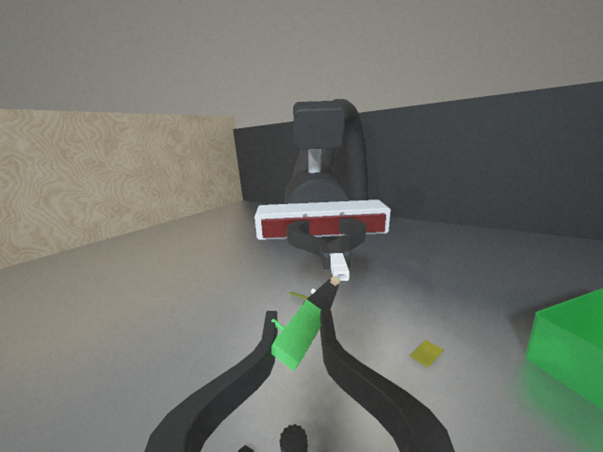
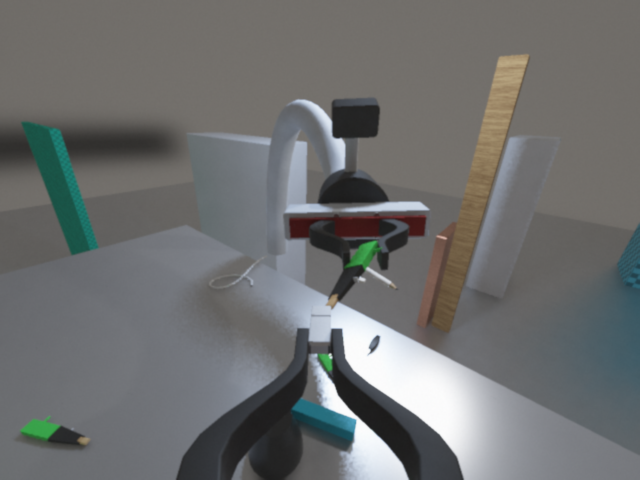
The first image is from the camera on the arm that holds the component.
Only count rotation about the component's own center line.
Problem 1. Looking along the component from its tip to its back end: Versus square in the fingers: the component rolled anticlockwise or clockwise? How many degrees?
27° anticlockwise

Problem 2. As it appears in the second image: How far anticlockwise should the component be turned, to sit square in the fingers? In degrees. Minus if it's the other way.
-27

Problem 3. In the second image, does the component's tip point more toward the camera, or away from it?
toward

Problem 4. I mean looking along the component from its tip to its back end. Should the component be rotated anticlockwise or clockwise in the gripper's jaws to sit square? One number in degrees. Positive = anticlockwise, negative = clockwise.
-27
